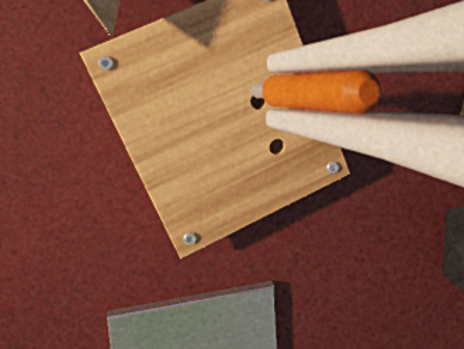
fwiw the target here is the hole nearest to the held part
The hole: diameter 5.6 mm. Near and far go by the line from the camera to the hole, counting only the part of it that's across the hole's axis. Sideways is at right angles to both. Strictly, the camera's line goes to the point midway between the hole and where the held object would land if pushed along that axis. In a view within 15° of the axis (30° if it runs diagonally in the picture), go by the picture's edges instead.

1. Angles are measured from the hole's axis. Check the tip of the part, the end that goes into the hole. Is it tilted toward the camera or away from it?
Toward the camera
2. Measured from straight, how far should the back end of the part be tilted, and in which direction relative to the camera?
5°, toward the camera
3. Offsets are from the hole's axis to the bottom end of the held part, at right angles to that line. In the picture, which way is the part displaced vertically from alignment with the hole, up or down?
Up
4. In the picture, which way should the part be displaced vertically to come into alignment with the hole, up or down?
Down
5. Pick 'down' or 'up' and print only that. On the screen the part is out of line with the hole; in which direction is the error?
up
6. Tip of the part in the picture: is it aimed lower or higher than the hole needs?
lower
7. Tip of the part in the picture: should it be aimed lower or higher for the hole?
higher
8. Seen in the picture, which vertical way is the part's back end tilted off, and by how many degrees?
Up, 8°
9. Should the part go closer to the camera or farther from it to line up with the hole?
Farther
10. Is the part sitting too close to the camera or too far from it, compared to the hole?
Too close
